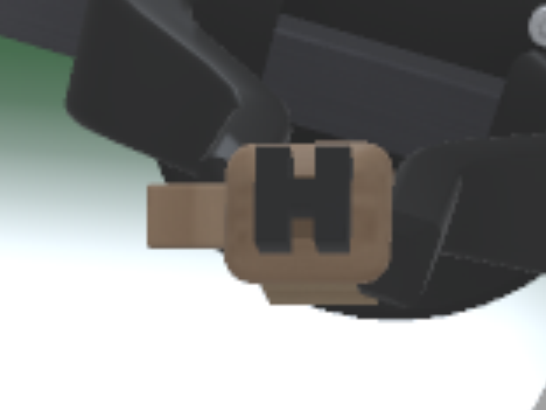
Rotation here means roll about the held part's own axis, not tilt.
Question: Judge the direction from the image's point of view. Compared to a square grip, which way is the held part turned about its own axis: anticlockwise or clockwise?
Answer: Anticlockwise

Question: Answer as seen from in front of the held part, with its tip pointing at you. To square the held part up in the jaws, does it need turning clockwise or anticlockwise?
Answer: Clockwise

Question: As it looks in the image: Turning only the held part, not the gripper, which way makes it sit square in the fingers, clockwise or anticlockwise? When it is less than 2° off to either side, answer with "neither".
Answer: Clockwise

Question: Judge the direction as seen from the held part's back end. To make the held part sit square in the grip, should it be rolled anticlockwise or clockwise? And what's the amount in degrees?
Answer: Anticlockwise, 17°
